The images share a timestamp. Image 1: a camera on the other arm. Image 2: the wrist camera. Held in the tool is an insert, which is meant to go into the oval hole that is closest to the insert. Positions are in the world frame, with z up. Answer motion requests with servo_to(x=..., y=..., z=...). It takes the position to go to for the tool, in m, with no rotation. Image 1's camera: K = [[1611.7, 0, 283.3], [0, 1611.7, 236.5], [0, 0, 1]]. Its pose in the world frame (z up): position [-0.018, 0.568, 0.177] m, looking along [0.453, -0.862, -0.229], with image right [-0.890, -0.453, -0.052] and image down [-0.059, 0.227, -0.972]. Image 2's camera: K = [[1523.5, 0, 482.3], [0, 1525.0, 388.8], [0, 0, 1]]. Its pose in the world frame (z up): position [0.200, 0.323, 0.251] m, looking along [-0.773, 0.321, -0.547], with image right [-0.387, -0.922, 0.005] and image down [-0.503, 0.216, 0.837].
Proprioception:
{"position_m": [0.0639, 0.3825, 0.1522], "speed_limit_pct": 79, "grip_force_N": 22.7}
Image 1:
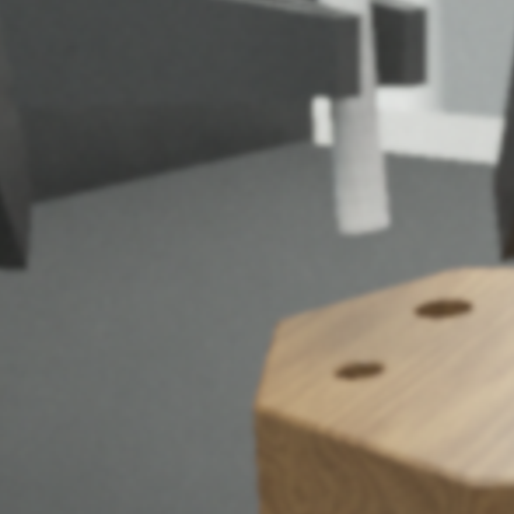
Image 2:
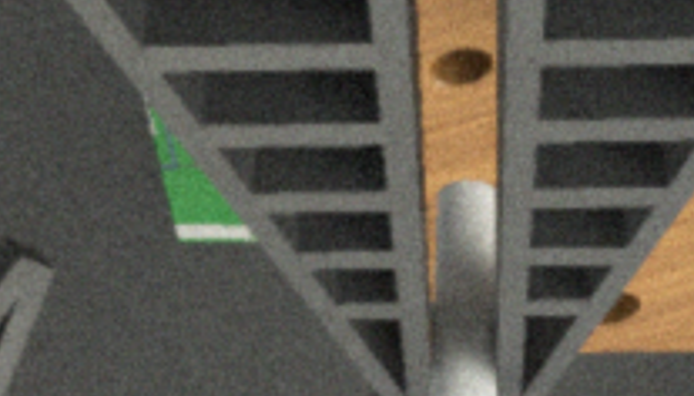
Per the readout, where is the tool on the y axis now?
0.3825 m
